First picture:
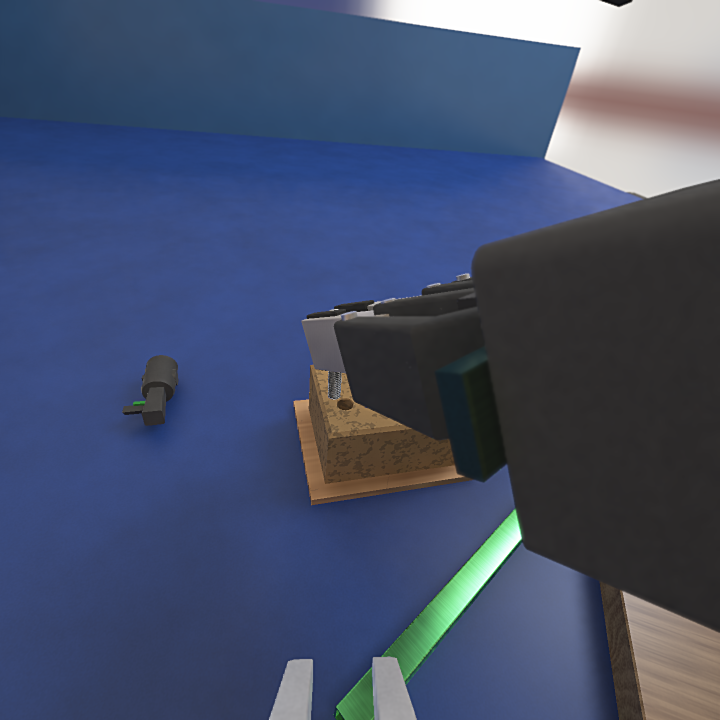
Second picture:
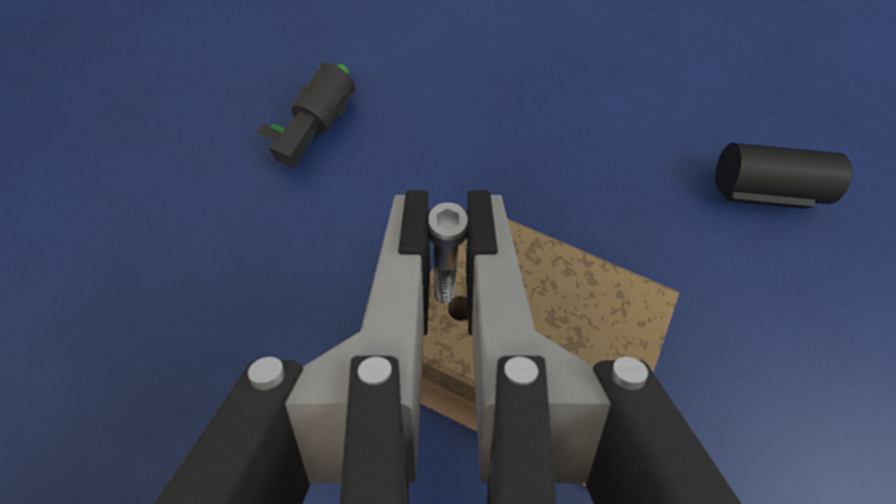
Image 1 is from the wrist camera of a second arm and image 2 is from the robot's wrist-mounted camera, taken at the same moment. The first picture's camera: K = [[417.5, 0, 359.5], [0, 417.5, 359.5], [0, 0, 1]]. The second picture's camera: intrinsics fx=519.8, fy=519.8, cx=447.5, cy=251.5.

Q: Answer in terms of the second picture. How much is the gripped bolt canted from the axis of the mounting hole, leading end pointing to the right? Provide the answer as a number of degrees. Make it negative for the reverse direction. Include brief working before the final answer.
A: Leading end at (443, 294)
30 mm back along its center line: (446, 243)
If it were straight, that would be at (443, 253)
The difference has a component of 2.2 px to the right
At about 4.4 px/mm, that's 2.2 / 4.4 = 0.5 mm
Its tail end leans asin(0.5 / 30) = 1° that way, so its leading end points to the left
Answer: -1
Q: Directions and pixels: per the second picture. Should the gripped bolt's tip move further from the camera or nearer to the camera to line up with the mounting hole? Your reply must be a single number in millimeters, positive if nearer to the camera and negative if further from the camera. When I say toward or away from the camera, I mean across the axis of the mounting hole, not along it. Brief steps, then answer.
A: The second picture: leading end at (443, 294), mounting hole at (460, 307)
The first picture: leading end at (334, 396), mounting hole at (344, 403)
Let g be the gap along the axis, d the offset away from the second picture's camera, and s the offset to the right in the second picture
s ≈ -5.0 mm
In the second picture it looks 3.3 mm out along the axis: 0.28 g + 0.96 d + 0.06 s = 3.3
In the first picture it looks 3.0 mm out along the axis: 0.74 g + 0.52 d + 0.42 s = 3.0
Solving: g = 5.4 mm, d = 2.2 mm
Answer: 2.2
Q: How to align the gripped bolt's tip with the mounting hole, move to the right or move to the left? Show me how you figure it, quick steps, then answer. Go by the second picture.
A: Leading end at (443, 294), mounting hole at (460, 307)
Gap along the axis ≈ 5.5 mm
Pushed straight in, it lands at (443, 299)
Its miss has a component of 17.3 px to the left
Scale that way ≈ 3.47 px/mm
Offset = 17.3 / 3.47 = 5.0 mm
Answer: Right
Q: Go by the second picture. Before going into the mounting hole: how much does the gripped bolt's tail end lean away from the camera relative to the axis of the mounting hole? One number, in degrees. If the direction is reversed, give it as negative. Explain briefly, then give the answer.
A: If it were straight, the gripped bolt would be seen about 18° from end-on
It's seen about 23° from end-on
Its tail end leans 23 - 18 = 5° further from the camera, so its leading end points nearer to the camera
Answer: 5
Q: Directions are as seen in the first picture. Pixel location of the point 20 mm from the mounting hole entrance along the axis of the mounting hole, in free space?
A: (348, 369)
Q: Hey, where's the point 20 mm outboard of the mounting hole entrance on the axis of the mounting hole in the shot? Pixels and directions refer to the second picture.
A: (462, 285)
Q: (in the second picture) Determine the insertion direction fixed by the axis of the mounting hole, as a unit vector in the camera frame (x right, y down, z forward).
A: [-0.01, 0.38, 0.92]
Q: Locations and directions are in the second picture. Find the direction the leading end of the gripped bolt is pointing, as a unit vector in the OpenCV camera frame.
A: [-0.03, 0.46, 0.89]
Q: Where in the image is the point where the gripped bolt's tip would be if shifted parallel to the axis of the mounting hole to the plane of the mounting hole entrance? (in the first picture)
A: (333, 405)
